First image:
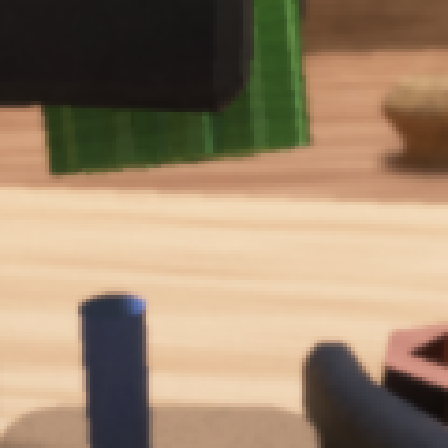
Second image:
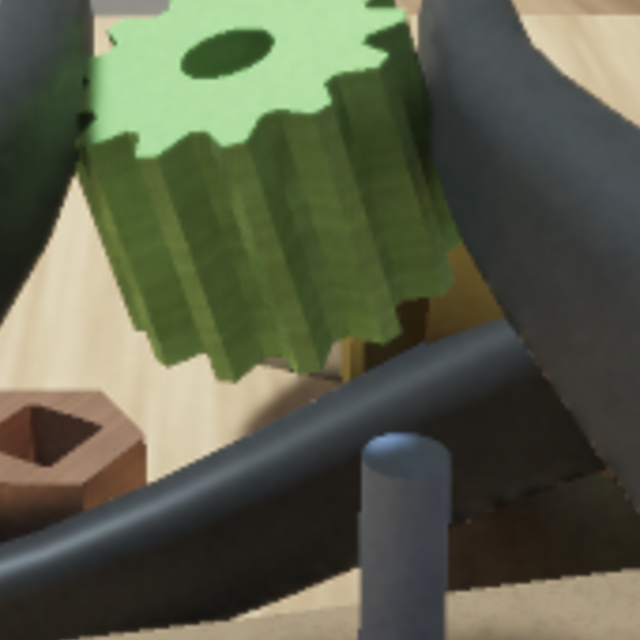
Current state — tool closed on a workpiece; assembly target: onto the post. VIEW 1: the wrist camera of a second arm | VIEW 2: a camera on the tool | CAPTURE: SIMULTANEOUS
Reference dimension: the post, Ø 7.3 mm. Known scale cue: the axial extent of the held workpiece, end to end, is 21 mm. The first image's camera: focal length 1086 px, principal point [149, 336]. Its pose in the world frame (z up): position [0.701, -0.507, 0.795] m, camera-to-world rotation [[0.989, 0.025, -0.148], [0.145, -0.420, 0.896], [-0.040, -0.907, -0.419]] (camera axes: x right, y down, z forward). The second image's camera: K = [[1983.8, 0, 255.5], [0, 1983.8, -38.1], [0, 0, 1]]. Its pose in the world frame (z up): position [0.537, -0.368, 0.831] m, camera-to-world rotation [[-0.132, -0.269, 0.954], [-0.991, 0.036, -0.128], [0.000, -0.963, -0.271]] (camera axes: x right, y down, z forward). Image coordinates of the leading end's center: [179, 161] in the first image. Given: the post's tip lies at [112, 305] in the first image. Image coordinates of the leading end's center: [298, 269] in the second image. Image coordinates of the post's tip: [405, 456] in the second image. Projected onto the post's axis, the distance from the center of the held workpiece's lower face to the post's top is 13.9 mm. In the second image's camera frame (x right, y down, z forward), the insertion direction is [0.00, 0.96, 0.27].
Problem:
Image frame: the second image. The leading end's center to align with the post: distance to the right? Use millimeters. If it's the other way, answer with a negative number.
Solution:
9.1
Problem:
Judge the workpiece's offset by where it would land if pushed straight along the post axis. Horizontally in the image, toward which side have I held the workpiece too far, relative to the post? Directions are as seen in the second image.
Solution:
The left.
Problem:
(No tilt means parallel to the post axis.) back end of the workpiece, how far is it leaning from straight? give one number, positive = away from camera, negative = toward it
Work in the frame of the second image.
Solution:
-10°
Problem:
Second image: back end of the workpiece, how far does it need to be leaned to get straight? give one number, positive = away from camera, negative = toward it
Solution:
+10°
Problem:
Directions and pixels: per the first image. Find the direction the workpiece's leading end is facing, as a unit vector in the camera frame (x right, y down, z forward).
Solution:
[0.11, 0.99, 0.12]
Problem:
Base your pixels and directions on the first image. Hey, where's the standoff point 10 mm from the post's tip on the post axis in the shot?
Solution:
[107, 218]
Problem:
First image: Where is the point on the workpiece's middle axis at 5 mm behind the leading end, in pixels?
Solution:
[174, 114]
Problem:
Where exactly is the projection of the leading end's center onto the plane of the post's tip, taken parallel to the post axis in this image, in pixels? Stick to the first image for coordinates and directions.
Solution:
[183, 279]
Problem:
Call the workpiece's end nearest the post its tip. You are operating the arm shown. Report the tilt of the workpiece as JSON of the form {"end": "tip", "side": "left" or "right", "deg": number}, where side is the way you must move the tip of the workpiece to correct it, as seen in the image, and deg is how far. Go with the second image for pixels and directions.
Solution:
{"end": "tip", "side": "left", "deg": 15}
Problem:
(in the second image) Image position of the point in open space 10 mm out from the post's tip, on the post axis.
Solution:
[408, 344]
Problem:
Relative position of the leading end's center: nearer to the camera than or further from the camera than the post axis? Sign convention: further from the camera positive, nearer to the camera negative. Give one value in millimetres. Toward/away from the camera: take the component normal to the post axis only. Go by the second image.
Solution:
5.3
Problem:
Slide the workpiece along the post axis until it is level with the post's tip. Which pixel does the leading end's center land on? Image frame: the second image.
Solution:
[297, 421]
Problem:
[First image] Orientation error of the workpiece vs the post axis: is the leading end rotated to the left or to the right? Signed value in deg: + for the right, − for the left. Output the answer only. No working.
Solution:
4
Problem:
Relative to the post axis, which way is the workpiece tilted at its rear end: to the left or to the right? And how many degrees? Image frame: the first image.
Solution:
4° left
